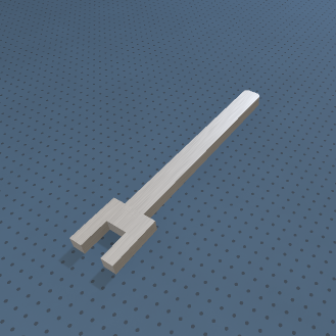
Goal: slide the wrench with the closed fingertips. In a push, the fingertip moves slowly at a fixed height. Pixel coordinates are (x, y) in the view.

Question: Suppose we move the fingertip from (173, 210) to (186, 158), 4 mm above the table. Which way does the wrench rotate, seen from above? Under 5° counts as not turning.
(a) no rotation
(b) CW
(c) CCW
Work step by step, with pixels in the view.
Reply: In the view, it goes mostly up.
The center of mass is at (182, 166).
The push's line passes through the center of mass.
Pushing up, through the center of mass, slides it with almost no turn.
Answer: a
